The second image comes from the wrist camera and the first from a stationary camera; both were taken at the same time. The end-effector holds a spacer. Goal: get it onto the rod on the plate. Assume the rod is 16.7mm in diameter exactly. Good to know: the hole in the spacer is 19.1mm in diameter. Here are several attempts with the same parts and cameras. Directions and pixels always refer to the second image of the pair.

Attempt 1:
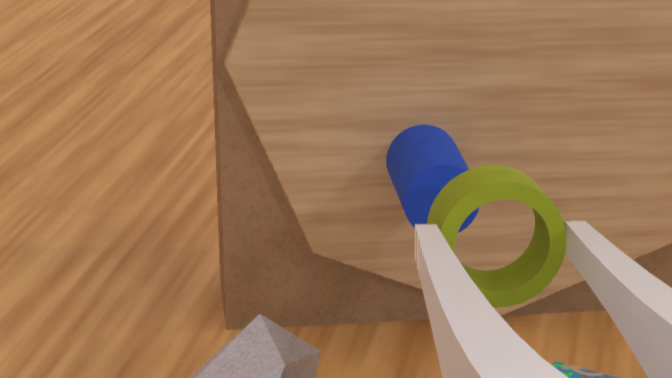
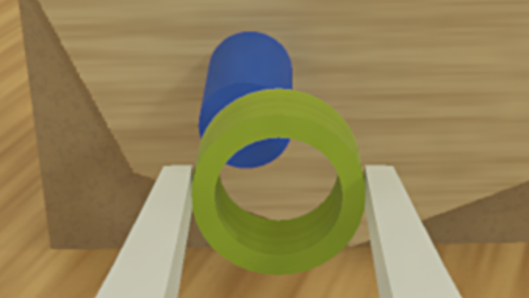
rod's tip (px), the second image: (245, 126)
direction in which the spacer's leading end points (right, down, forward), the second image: [0.00, -0.37, 0.93]

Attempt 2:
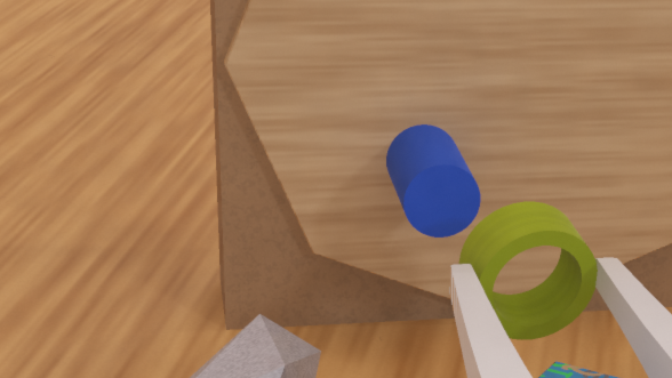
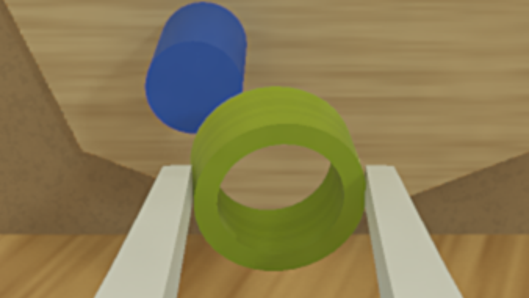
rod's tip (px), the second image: (193, 88)
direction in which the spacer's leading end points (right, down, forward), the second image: [-0.12, -0.49, 0.86]
